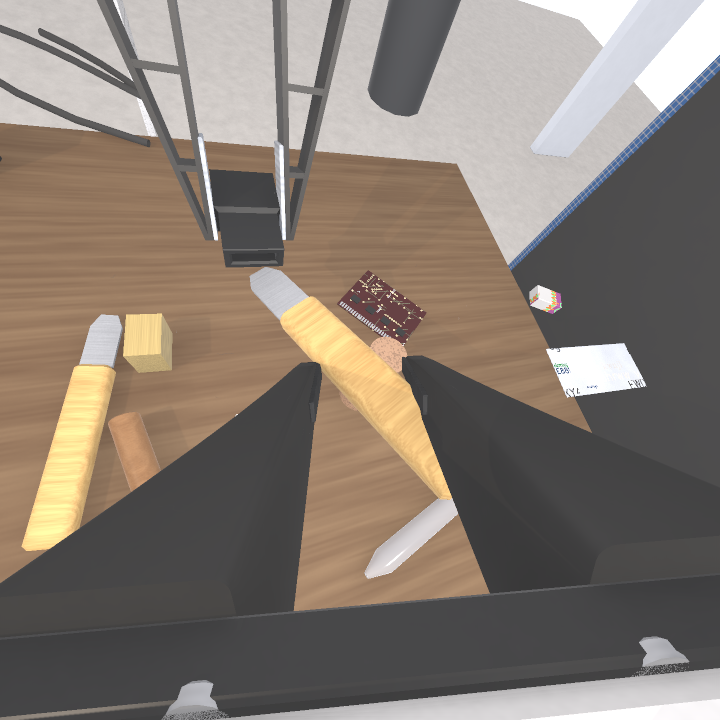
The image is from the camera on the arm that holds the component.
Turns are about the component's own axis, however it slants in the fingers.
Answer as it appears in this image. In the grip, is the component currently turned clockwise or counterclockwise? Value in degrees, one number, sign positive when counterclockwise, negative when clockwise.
6

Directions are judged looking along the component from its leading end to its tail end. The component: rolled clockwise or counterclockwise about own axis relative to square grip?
Clockwise

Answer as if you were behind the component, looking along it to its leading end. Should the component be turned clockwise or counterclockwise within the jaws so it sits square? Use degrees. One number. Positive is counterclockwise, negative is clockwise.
-6
